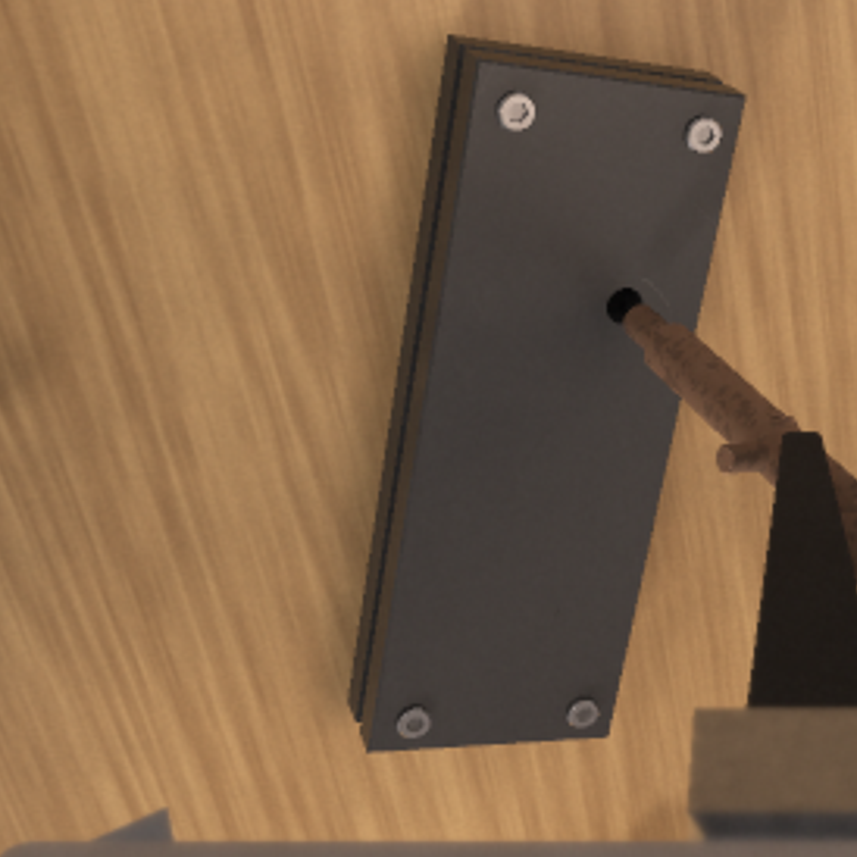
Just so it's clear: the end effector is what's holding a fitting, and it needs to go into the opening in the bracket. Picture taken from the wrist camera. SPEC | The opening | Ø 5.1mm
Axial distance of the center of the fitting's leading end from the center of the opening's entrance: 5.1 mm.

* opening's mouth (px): [624, 306]
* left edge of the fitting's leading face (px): [622, 323]
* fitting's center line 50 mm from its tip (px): [855, 520]
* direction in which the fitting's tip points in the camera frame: [-0.52, -0.47, 0.71]
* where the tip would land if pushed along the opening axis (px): [624, 306]

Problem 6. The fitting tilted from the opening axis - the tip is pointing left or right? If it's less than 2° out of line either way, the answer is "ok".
left

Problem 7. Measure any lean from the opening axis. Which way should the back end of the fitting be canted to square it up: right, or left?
It should be canted left.

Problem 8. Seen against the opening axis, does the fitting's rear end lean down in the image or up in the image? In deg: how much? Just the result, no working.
down, 6°

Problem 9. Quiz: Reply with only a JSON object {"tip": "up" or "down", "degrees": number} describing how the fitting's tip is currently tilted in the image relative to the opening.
{"tip": "up", "degrees": 6}

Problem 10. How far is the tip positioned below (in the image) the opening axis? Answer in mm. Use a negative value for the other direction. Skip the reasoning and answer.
0.0
